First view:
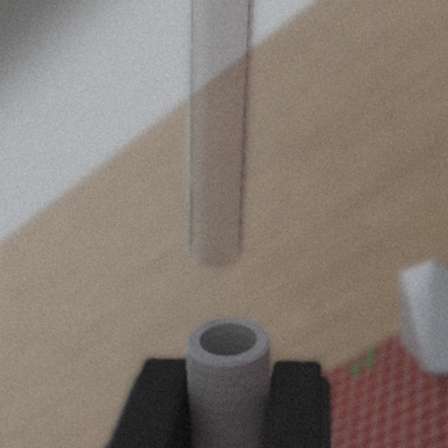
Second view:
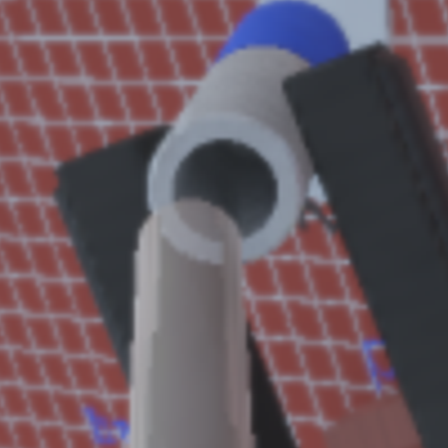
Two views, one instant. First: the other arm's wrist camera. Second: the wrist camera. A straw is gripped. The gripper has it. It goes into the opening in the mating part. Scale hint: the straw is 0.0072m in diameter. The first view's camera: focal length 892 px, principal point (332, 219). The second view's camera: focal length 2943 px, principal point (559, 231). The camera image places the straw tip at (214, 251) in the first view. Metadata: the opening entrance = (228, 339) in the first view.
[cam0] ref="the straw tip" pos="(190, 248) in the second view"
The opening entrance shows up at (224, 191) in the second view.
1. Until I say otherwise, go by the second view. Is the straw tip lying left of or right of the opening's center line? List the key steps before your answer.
Tip at (190, 248), opening at (224, 191)
Gap along the axis ≈ 14.0 mm
Pushed straight in, it lands at (212, 205)
Its miss has a component of 13.2 px left
Scale that way ≈ 13.55 px/mm
Offset = 13.2 / 13.55 = 1.0 mm
Final answer: left

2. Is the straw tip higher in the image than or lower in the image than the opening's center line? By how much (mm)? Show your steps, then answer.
Tip at (190, 248), opening at (224, 191)
Gap along the axis ≈ 14.0 mm
Pushed straight in, it lands at (212, 205)
Its miss has a component of 14.1 px down in the image
Scale that way ≈ 13.24 px/mm
Offset = 14.1 / 13.24 = 1.1 mm
Final answer: 1.1 mm lower

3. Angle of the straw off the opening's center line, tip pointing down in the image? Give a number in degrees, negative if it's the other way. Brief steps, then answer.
Tip at (190, 248)
30 mm back along its center line: (190, 412)
If it were straight, that would be at (131, 364)
The difference has a component of 50.3 px down in the image
At about 16.2 px/mm, that's 50.3 / 16.2 = 3.1 mm
Its back end leans asin(3.1 / 30) = 6° that way, so its tip points up in the image
Final answer: -6
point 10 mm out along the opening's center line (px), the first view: (226, 275)
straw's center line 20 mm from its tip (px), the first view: (218, 113)
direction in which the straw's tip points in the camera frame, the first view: [-0.09, 0.82, 0.56]
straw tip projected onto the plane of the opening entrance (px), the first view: (218, 341)
